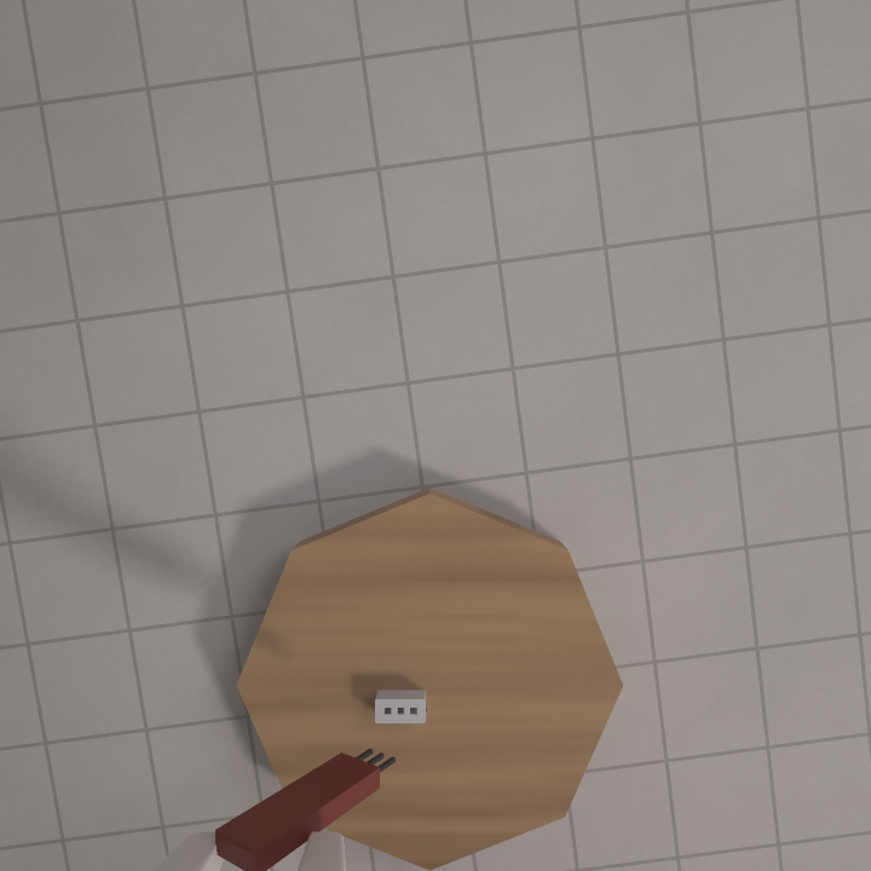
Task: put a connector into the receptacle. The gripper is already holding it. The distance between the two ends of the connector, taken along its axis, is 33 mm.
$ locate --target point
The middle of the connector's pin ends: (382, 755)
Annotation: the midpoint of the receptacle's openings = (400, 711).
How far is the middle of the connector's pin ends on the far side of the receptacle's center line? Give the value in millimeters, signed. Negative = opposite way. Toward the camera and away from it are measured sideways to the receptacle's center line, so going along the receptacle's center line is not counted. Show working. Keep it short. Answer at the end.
Tip at (382, 755), receptacle at (400, 711)
Gap along the axis ≈ 10.7 mm
Pushed straight in, it lands at (386, 725)
Its miss has a component of 15.7 px away from the camera
Scale that way ≈ 4.97 px/mm
Offset = 15.7 / 4.97 = 3.2 mm
Final answer: 3.2

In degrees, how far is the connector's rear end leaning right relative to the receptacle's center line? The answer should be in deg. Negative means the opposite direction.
-34
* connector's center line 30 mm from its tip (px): (250, 843)
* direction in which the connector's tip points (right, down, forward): [0.56, -0.02, 0.83]
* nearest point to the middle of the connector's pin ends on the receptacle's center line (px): (397, 739)
